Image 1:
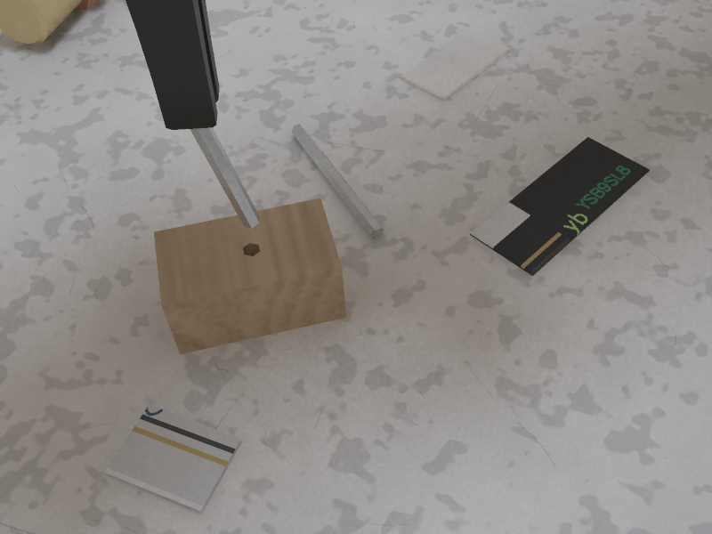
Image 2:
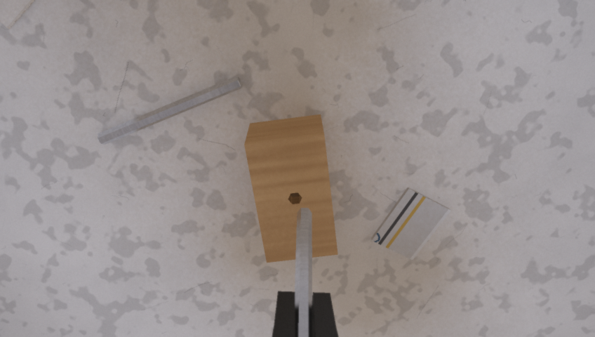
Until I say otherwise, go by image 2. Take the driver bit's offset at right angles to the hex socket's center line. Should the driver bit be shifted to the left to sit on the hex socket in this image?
Yes
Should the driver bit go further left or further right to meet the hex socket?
left
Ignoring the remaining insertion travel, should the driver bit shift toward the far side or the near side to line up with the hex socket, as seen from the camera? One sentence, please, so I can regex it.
It should shift toward the far side.
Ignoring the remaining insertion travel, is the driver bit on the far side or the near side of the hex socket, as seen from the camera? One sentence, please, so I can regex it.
It is on the near side.
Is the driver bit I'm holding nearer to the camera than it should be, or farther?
It's nearer than it should be.
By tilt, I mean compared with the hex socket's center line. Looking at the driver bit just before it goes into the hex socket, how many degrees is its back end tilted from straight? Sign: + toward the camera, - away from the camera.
-13°
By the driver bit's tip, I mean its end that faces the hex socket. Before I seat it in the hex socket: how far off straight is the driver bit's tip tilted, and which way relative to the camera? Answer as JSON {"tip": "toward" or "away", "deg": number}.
{"tip": "toward", "deg": 13}
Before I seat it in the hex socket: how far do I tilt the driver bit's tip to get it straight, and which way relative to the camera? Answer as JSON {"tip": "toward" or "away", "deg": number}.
{"tip": "away", "deg": 13}
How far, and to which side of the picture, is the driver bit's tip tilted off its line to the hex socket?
2° to the right
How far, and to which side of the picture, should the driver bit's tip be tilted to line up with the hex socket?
2° to the left
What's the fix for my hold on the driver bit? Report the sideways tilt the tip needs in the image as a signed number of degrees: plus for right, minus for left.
-2°
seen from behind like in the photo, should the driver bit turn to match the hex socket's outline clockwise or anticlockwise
anticlockwise
